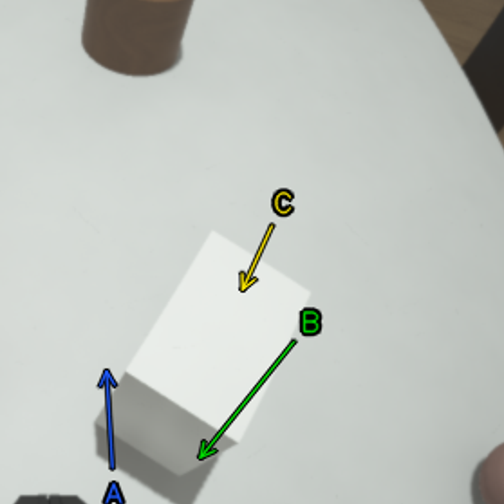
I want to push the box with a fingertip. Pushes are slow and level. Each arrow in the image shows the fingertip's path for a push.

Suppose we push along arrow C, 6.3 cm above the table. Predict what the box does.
It slides along with almost no turn.
